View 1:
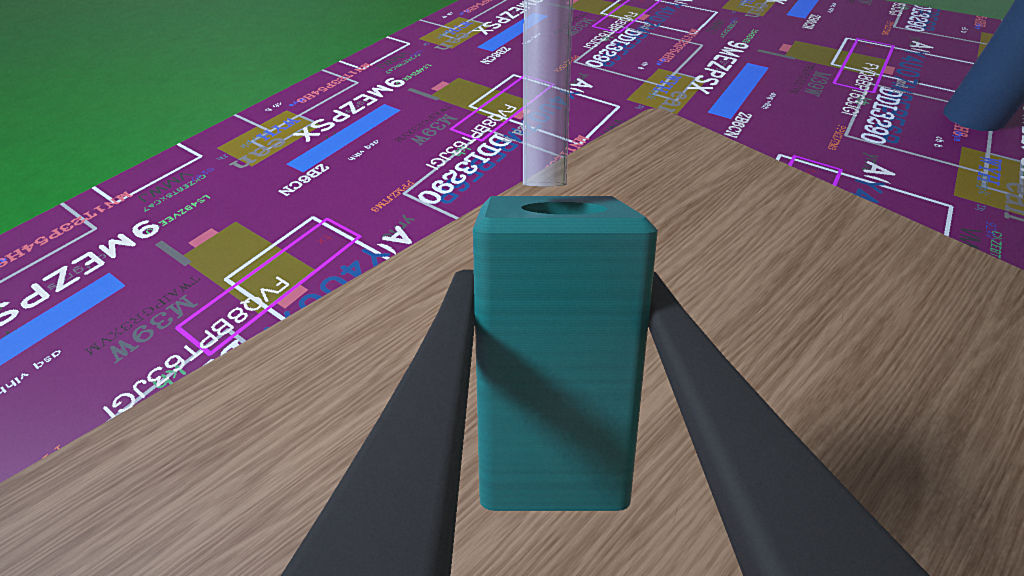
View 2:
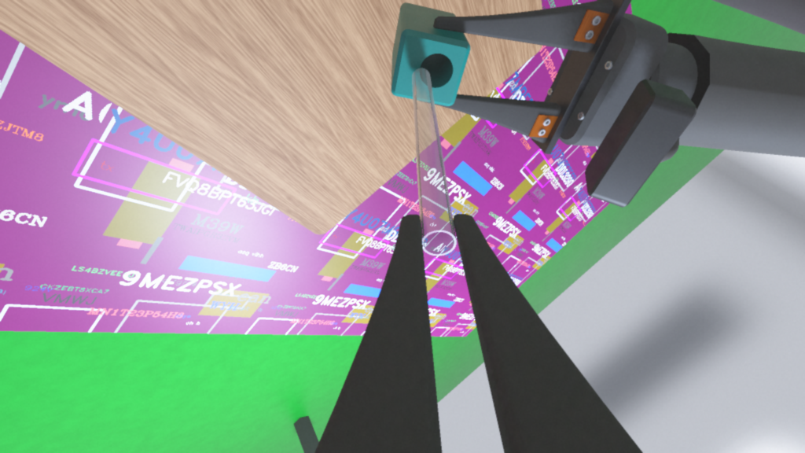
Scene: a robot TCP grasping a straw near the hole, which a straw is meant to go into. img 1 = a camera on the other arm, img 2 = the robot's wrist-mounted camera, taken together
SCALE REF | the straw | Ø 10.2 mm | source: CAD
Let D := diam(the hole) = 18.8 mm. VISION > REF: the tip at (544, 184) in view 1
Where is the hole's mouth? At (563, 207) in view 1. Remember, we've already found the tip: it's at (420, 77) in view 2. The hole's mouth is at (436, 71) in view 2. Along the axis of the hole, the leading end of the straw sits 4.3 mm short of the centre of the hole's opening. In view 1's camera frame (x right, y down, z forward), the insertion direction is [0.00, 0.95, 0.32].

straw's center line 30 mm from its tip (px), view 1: (547, 41)
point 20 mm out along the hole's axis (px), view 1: (567, 110)
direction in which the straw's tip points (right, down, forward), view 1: [0.00, 0.95, 0.31]
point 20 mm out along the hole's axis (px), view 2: (439, 84)
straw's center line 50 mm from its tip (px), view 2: (425, 117)
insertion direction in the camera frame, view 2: [-0.01, -0.66, 0.75]
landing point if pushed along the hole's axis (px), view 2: (420, 74)
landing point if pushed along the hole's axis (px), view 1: (544, 202)
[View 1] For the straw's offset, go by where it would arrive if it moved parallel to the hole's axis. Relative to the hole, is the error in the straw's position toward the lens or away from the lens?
Away from the lens
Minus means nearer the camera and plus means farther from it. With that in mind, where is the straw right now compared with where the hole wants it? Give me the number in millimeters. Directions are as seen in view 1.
+7.8 mm
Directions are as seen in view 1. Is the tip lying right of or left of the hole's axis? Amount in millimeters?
left, 4.4 mm
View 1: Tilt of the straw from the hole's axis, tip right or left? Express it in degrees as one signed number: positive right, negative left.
0
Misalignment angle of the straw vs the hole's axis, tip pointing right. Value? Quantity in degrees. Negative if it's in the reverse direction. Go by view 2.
0
